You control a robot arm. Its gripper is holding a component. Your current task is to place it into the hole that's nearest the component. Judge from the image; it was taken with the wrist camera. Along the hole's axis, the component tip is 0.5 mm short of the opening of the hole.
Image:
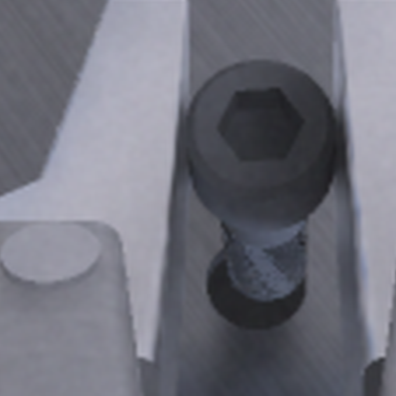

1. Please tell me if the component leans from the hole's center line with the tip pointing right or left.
right
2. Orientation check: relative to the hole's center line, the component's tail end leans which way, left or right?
left
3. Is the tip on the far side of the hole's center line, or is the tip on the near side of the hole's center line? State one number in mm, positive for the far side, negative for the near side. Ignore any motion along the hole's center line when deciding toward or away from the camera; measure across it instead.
+1.4
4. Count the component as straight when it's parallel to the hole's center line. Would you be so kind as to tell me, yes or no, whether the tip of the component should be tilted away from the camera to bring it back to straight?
No
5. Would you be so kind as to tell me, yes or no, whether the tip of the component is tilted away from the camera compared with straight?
Yes
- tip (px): (266, 261)
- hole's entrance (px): (256, 281)
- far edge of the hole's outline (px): (259, 235)
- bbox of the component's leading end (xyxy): [226, 223, 306, 301]
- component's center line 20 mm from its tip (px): (261, 149)
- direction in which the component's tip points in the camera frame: [0.02, 0.55, 0.84]
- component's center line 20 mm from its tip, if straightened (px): (275, 115)
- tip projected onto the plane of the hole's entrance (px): (266, 265)
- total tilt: 7 degrees
